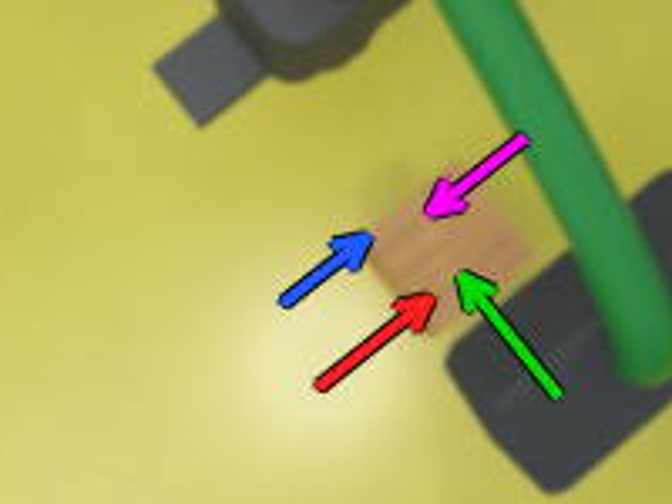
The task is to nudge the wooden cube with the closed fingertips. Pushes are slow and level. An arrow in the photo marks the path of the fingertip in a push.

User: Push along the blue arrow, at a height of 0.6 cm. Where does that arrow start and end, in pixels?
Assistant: From (285, 301) to (365, 238)

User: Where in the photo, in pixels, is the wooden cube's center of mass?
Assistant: (442, 251)

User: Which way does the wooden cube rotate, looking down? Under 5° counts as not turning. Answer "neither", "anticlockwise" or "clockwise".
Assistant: clockwise
